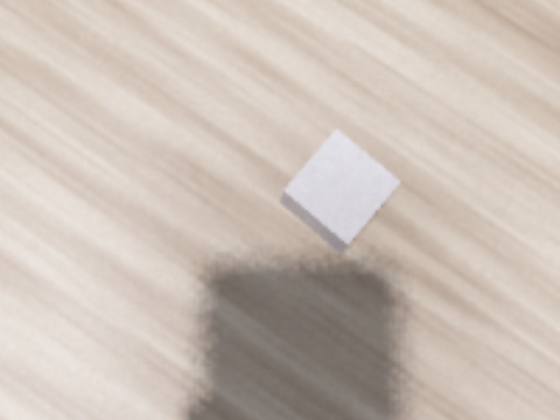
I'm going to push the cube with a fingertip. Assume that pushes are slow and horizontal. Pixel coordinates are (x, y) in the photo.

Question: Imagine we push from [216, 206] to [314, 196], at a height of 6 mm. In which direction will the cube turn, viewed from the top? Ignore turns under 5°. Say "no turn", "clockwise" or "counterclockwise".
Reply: no turn
